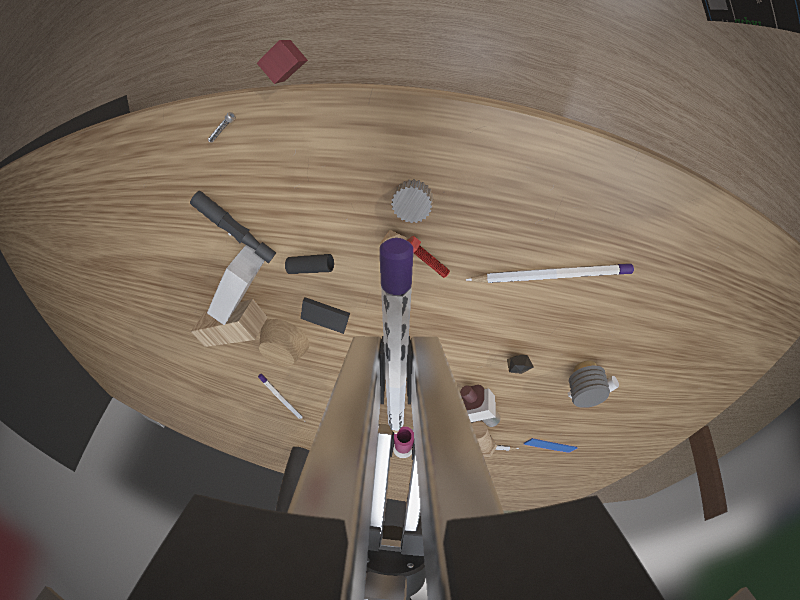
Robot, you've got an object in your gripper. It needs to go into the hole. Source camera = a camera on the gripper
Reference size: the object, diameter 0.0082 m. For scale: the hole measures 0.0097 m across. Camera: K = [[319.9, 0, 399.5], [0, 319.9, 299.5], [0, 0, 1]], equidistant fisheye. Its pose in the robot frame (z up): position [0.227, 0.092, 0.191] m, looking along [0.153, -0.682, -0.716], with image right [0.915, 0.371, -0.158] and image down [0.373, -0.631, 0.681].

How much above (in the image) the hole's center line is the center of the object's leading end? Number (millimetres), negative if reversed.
-2.5

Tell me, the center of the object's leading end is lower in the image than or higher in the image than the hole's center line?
lower

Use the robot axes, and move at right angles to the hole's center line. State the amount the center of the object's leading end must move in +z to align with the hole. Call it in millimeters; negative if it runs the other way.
-3.3

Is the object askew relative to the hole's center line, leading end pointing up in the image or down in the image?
down

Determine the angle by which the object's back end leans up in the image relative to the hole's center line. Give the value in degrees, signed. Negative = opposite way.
+6

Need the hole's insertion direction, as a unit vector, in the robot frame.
[0.34, -0.92, -0.19]

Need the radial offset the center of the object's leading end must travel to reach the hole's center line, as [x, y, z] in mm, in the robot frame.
[4.4, 2.3, -3.3]

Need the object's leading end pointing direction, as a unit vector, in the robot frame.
[0.35, -0.93, -0.08]

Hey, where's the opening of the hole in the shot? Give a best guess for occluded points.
[404, 436]

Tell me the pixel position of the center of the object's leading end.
[395, 433]

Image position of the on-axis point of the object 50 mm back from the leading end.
[395, 400]

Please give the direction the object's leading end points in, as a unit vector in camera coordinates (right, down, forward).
[-0.01, 0.66, 0.75]

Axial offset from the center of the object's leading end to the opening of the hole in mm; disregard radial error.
Can't tell exactly from nearly end-on: probably 15 to 38 mm. A look from the side would settle it.

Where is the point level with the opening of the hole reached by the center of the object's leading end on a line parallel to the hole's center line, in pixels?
[396, 439]
